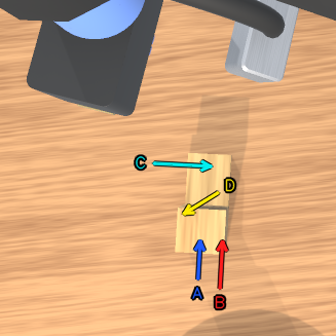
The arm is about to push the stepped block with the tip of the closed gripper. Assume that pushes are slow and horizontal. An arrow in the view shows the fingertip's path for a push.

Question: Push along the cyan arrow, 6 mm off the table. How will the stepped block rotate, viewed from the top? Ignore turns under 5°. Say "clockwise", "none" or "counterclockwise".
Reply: clockwise
